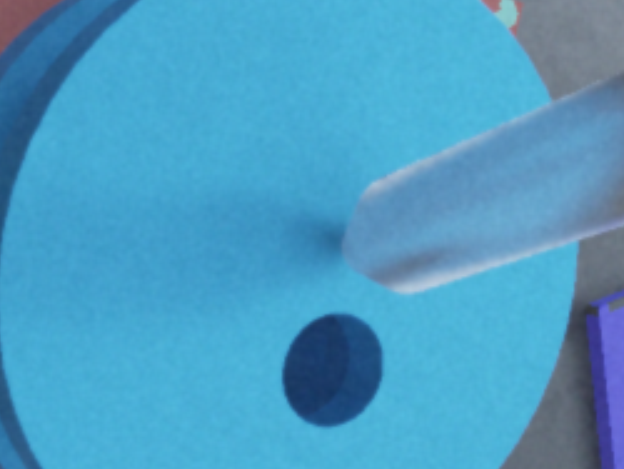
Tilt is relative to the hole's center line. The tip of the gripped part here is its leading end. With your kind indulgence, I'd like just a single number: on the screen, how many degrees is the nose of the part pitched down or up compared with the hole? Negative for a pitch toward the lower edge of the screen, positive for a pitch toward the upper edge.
-16°
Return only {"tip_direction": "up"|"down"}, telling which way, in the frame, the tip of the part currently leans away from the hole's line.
{"tip_direction": "down"}
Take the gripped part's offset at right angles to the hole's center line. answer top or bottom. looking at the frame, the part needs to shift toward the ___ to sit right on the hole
bottom
